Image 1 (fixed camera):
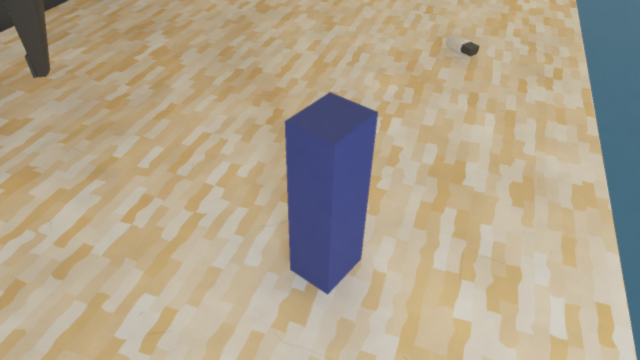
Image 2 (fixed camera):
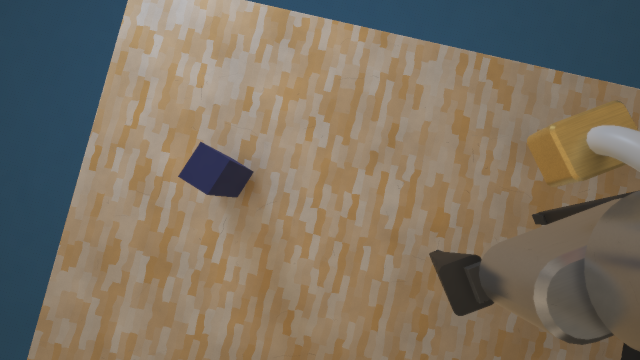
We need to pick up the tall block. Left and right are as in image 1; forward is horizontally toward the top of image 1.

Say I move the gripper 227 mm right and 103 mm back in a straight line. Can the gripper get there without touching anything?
No
